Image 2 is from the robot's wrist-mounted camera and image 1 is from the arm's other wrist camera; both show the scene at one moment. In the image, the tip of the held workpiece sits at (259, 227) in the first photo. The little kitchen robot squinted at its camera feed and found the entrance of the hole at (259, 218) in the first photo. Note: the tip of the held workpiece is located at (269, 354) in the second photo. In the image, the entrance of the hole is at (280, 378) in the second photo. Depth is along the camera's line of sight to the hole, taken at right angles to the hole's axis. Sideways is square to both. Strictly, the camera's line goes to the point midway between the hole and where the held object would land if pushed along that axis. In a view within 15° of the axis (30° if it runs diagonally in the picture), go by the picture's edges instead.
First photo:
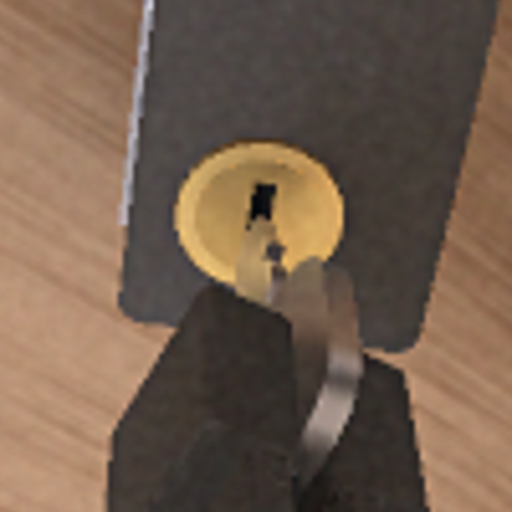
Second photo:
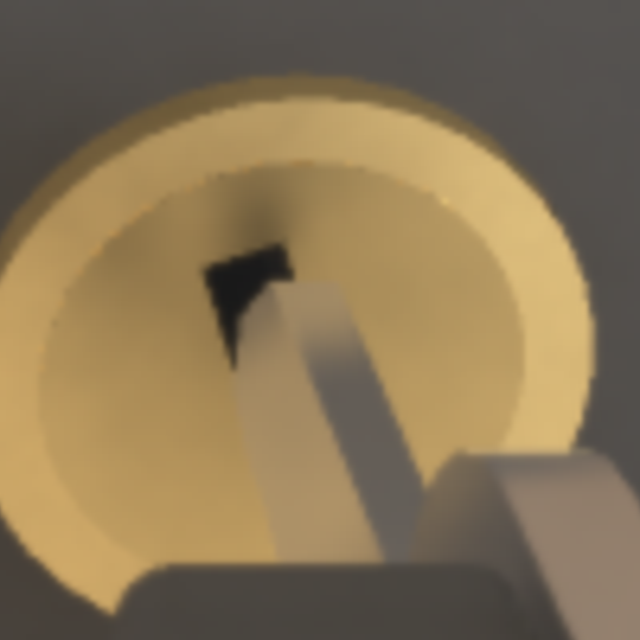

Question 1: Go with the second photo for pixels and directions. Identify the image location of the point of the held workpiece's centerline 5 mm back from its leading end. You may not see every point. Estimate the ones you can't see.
(304, 442)
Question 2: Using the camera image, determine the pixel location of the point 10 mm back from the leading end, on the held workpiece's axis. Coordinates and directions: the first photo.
(262, 274)
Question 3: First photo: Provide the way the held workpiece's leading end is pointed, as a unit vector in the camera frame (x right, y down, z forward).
[0.03, -0.56, 0.83]
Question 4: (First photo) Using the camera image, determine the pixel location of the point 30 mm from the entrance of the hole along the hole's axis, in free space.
(264, 381)
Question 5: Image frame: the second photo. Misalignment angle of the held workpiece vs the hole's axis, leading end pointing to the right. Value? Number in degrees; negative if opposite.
1
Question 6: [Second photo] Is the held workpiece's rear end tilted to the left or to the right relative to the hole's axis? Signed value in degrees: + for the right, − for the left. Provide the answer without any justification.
-1
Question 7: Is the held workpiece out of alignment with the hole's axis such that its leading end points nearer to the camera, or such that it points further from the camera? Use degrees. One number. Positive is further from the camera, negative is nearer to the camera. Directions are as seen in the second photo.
-1
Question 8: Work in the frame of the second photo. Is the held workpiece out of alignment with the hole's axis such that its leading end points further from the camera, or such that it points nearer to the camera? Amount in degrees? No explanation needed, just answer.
1° nearer
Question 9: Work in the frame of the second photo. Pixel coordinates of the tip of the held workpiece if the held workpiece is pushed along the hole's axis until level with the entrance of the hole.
(268, 351)
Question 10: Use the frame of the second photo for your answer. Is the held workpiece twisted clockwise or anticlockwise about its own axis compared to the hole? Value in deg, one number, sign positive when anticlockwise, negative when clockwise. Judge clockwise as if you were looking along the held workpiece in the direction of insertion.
-20
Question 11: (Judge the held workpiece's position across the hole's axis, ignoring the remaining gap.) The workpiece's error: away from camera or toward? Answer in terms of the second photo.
Toward the camera.
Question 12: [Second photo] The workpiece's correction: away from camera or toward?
Away from the camera.
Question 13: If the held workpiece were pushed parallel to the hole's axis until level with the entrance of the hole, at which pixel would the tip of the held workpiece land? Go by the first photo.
(259, 226)
